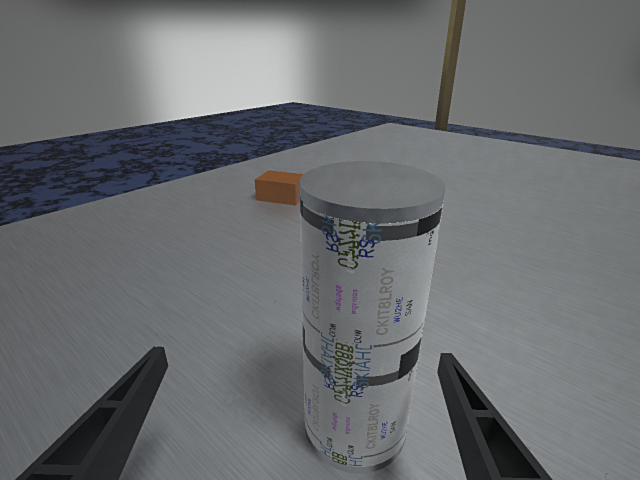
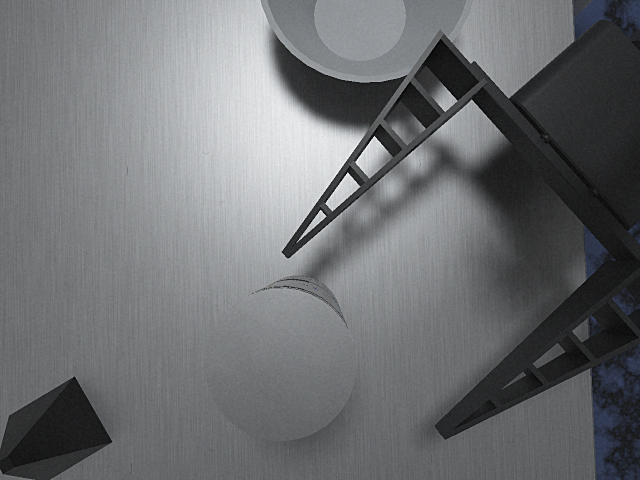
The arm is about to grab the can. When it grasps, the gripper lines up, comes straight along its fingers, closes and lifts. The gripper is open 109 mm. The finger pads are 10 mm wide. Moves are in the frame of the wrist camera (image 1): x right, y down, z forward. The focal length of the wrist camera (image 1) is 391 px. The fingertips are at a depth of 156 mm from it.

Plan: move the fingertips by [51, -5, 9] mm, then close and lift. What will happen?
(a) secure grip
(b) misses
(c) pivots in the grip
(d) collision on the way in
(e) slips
e

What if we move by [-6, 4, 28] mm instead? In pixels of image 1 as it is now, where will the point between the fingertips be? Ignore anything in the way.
[292, 348]

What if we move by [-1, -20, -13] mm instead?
[295, 315]

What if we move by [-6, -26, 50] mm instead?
[293, 281]

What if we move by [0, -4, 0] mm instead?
[301, 350]
